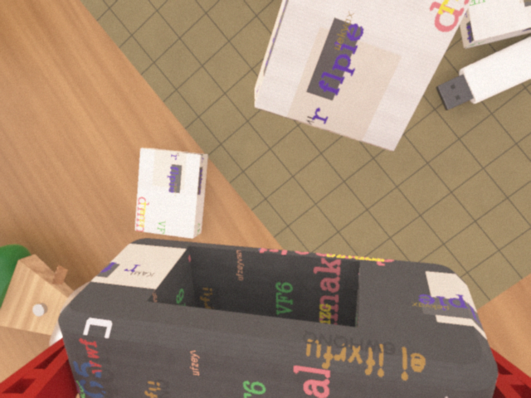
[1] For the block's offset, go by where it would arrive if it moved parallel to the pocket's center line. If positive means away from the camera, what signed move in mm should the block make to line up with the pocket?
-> -25.3 mm
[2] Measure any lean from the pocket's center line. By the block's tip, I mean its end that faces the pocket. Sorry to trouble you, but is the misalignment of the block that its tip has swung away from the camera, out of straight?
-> Yes
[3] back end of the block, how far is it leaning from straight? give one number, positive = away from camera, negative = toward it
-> -4.3°
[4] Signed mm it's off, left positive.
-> -12.1 mm
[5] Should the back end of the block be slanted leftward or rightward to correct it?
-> It should be slanted leftward.
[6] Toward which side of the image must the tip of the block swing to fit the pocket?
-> Right
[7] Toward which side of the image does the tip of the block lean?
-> Left
